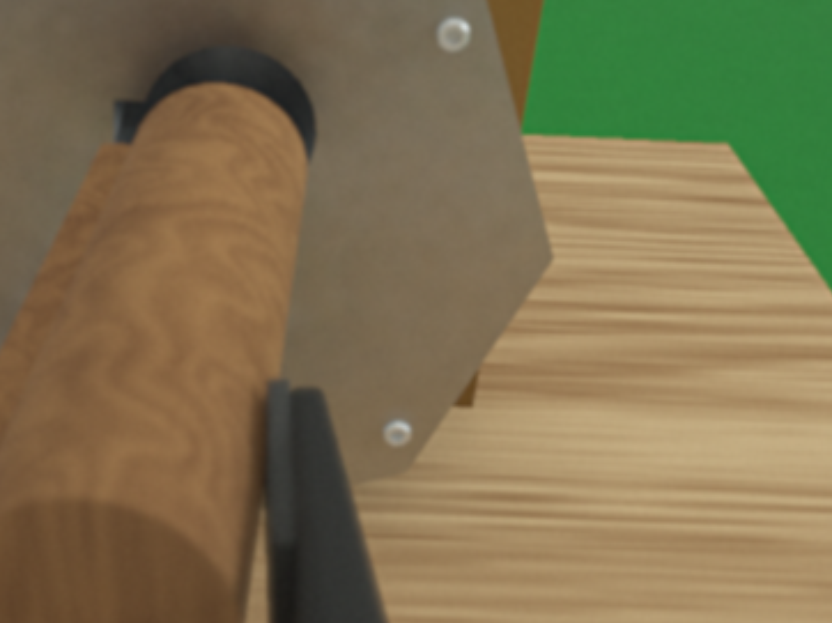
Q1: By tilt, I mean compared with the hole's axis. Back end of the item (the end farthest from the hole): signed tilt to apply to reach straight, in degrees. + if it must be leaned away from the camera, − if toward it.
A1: 3.2°
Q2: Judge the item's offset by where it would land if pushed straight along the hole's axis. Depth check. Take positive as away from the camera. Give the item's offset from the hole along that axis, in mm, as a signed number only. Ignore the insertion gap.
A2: +0.9
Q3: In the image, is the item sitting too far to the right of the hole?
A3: No
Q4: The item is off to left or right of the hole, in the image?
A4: Left
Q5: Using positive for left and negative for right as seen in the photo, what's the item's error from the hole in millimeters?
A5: +0.7 mm
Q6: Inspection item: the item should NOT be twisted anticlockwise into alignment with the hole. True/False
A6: True
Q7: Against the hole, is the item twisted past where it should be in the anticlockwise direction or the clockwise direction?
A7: anticlockwise
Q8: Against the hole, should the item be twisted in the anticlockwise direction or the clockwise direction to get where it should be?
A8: clockwise
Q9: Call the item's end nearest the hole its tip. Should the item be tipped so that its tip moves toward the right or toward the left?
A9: Its tip should move toward the left.
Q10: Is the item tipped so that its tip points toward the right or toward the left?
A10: Its tip points toward the right.
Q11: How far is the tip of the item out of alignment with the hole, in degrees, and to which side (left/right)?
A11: 3.1 degrees, right
